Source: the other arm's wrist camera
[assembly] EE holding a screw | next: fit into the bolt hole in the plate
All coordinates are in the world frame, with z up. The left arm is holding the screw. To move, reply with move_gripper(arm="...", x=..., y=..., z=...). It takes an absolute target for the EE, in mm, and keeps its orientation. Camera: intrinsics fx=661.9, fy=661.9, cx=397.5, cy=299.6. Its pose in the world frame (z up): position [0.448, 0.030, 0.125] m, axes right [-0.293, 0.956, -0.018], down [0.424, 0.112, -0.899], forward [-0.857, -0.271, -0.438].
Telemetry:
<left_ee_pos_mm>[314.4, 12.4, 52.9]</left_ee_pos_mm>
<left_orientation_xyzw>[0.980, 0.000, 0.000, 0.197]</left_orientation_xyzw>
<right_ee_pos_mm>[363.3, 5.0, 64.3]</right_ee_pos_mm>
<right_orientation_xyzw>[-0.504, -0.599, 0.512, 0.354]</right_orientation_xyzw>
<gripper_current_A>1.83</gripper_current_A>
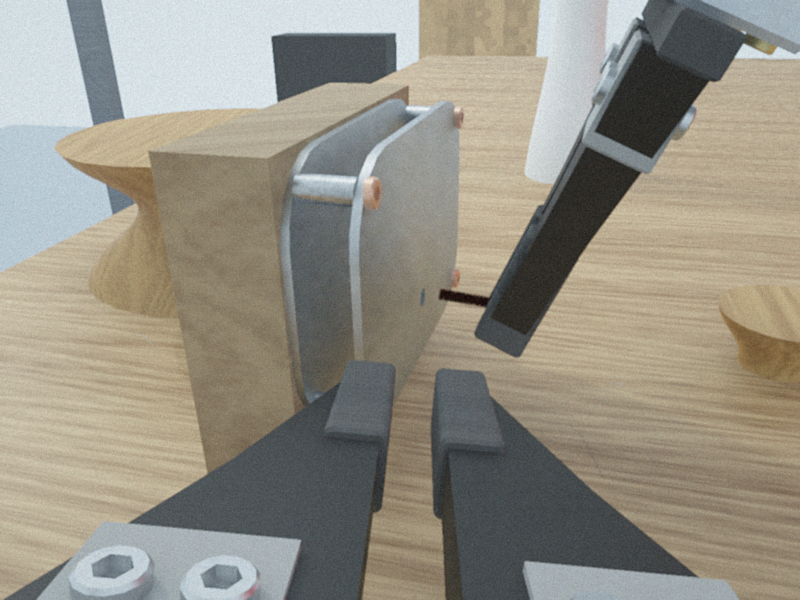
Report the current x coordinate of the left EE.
314.4 mm
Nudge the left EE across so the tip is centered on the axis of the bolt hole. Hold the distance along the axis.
move_gripper(arm="left", x=314.9, y=12.4, z=51.8)
